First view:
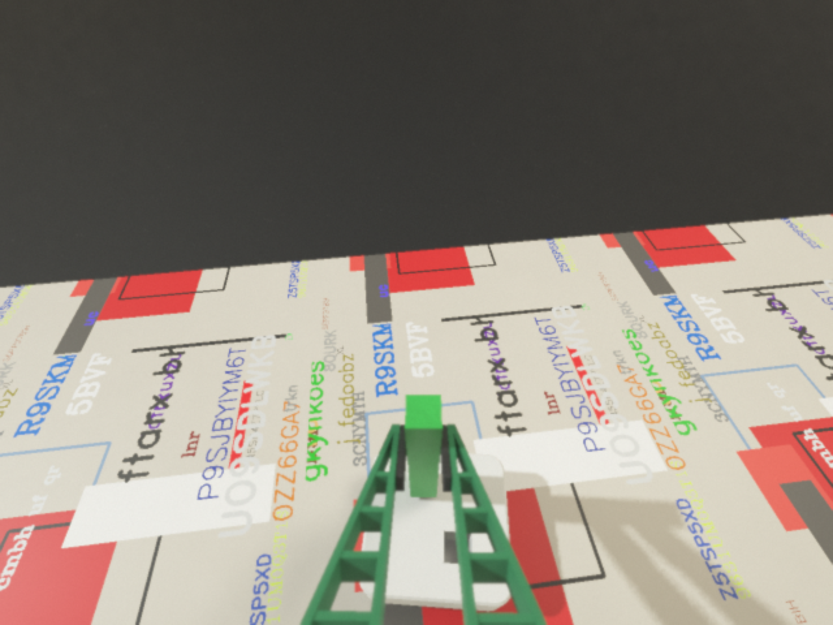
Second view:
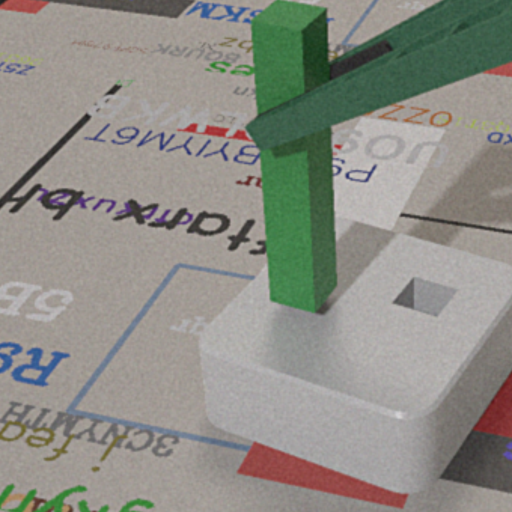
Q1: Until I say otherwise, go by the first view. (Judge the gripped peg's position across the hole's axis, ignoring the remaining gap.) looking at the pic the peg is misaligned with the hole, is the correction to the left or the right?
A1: to the right
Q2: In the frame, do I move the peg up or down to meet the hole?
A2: down
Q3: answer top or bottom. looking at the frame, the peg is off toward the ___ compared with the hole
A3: top
